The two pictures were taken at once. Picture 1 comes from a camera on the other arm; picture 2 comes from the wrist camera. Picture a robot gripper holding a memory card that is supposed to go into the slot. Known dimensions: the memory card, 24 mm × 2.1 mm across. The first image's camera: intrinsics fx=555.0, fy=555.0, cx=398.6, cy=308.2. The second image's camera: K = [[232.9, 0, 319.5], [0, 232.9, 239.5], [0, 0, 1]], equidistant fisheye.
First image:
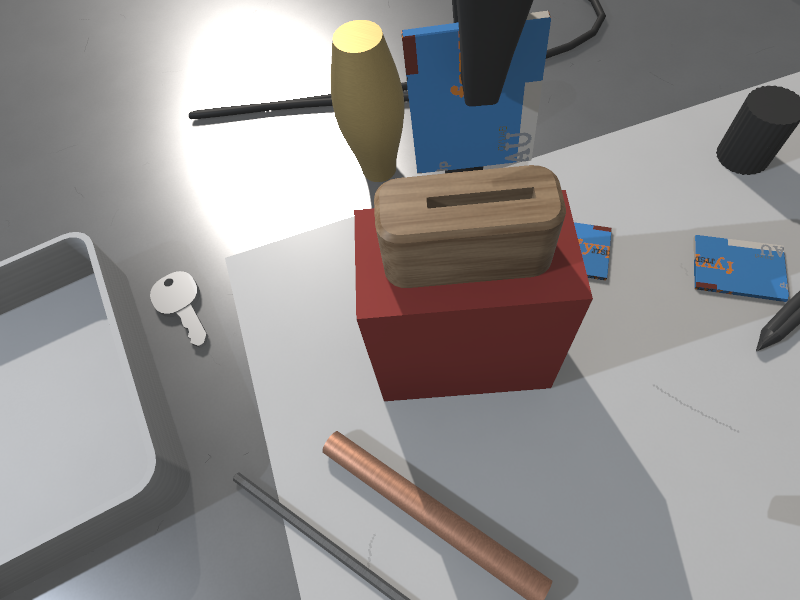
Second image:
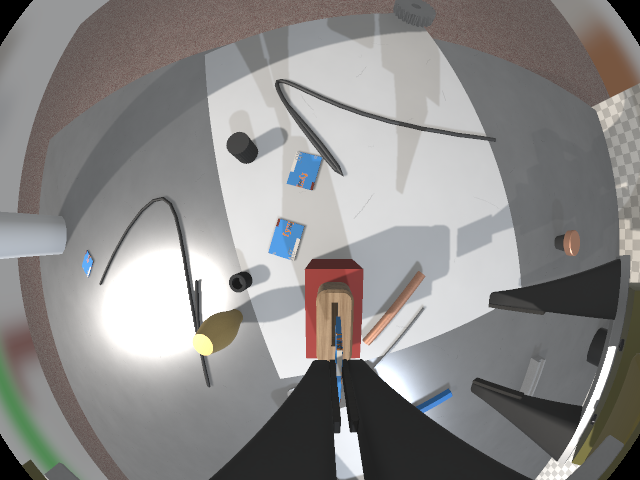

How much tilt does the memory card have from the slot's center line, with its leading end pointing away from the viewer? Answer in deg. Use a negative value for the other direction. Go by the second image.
-1
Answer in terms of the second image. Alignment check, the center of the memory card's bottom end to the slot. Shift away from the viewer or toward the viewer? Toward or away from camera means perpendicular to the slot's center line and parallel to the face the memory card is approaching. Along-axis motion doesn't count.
Toward
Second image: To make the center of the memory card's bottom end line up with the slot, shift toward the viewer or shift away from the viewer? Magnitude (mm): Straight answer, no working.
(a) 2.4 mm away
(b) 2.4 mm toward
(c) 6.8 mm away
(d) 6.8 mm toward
b
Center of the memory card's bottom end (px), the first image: [473, 164]
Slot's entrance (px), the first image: [480, 197]
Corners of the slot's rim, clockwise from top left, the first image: [426, 197], [534, 187], [536, 198], [427, 208]
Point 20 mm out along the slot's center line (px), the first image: [485, 134]
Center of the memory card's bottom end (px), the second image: [337, 339]
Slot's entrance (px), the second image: [334, 325]
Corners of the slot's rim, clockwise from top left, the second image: [331, 302], [338, 302], [337, 346], [331, 346]
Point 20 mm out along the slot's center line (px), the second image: [335, 341]
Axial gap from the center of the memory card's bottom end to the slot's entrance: 12.8 mm
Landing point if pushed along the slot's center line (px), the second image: [336, 329]
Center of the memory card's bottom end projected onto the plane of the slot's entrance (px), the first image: [471, 202]
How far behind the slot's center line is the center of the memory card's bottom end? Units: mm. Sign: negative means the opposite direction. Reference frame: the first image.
-1.5
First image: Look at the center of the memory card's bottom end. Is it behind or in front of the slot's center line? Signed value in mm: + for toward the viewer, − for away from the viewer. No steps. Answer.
1.5
